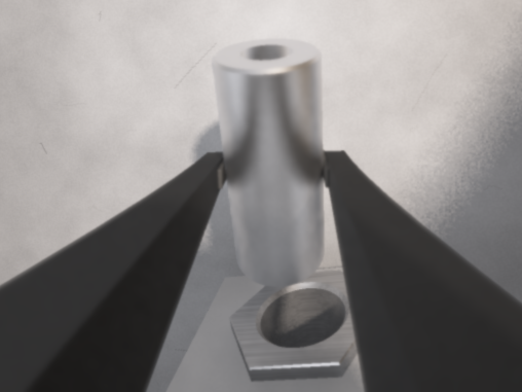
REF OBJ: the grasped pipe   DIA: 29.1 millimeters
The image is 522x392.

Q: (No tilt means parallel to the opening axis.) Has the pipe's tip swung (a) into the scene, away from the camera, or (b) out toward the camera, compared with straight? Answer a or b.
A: a
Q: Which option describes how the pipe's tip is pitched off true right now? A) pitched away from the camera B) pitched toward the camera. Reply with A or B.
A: A
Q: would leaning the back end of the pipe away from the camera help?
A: yes
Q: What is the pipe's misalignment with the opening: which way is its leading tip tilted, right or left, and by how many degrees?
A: Left, 5 degrees
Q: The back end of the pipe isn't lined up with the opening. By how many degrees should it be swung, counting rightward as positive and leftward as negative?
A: -5°
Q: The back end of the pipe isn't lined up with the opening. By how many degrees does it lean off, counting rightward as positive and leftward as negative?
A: +5°
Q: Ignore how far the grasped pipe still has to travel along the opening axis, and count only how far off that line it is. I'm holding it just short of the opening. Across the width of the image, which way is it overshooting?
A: To the left.
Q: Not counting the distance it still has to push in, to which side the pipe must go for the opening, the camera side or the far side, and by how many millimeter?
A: To the far side, 3.6 mm.
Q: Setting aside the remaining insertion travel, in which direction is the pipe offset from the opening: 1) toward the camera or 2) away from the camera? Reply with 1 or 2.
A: 1
